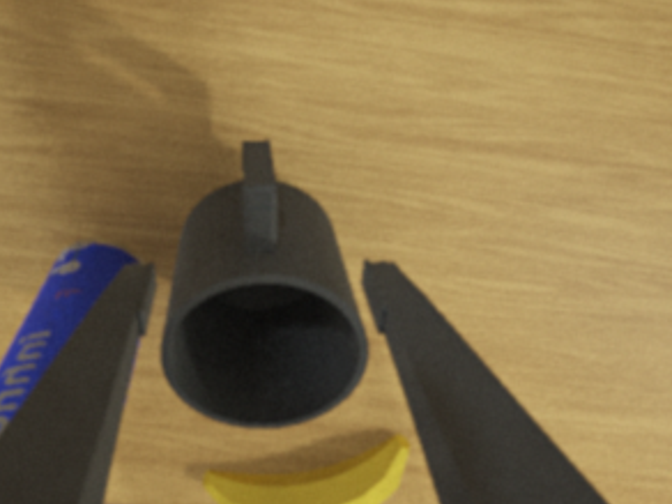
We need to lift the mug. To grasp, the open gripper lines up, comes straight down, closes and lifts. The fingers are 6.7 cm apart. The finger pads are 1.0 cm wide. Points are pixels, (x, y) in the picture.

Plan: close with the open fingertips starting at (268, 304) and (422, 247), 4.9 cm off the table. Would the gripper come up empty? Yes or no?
No
